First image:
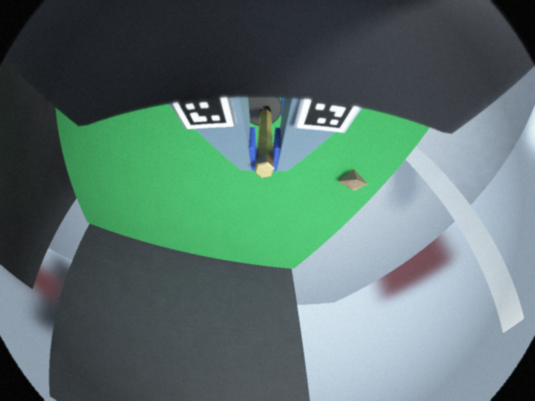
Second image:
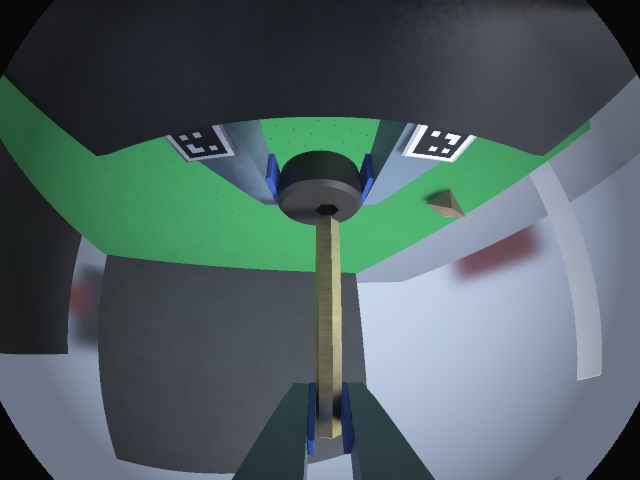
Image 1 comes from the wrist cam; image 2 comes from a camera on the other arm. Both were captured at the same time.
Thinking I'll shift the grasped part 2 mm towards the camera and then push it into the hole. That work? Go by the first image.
Not yet. Twist the grasped part 14° clockwise, as seen from its back end. Then make that move, and guide it straight in.
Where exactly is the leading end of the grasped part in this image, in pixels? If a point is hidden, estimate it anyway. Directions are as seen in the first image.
(265, 114)
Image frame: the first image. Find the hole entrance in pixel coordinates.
(265, 110)
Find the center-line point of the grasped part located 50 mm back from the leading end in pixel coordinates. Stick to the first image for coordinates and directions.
(264, 139)
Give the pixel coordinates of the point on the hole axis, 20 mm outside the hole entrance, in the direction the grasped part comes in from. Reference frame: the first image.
(265, 117)
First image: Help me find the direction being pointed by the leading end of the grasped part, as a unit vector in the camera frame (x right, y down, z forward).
[0.00, -0.71, 0.71]
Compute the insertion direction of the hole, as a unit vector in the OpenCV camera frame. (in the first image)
[0.00, -0.71, 0.71]
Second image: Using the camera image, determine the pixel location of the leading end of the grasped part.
(327, 221)
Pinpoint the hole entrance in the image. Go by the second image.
(327, 210)
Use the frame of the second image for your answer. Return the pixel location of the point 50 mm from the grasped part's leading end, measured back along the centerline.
(328, 349)
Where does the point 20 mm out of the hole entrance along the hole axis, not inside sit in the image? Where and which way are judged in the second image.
(327, 256)
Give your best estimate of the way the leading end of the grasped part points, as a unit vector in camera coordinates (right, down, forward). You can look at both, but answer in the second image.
[0.00, -0.92, 0.38]
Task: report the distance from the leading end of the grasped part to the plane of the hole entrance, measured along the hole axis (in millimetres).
4 mm
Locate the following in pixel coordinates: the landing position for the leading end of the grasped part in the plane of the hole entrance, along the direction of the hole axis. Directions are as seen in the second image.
(327, 212)
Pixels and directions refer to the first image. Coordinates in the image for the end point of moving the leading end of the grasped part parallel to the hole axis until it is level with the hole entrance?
(265, 112)
